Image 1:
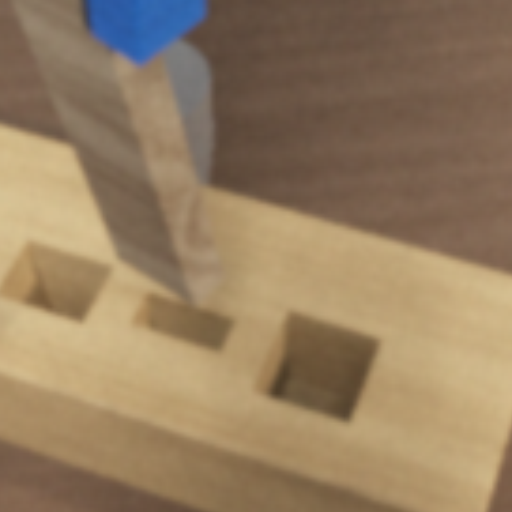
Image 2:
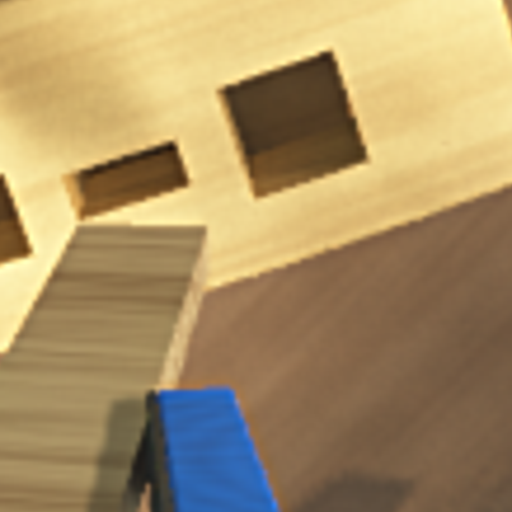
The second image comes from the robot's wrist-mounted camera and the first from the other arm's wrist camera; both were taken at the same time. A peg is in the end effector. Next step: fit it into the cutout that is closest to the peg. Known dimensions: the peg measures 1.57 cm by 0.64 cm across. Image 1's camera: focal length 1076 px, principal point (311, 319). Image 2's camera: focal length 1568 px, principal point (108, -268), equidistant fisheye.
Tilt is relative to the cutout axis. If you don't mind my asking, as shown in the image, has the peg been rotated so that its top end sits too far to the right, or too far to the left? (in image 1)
Its top end sits 6° too far to the left.
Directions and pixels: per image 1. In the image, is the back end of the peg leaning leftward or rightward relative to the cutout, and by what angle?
Leftward, 6°
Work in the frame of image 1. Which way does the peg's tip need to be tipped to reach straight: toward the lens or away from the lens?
Away from the lens, by 4°.
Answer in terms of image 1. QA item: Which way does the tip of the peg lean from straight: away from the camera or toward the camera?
The tip leans 4° toward the camera.
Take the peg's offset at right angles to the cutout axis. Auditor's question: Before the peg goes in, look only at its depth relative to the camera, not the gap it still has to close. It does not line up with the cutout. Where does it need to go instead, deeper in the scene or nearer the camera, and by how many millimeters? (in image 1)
Deeper in the scene, 4.0 mm
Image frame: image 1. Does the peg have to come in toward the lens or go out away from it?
out
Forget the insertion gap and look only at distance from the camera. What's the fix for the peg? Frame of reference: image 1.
Move it away from the camera.
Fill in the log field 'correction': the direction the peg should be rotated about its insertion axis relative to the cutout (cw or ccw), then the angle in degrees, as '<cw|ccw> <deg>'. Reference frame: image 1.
ccw 19
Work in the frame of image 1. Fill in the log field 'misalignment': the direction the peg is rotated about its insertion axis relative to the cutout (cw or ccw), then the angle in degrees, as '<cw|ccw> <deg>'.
cw 19
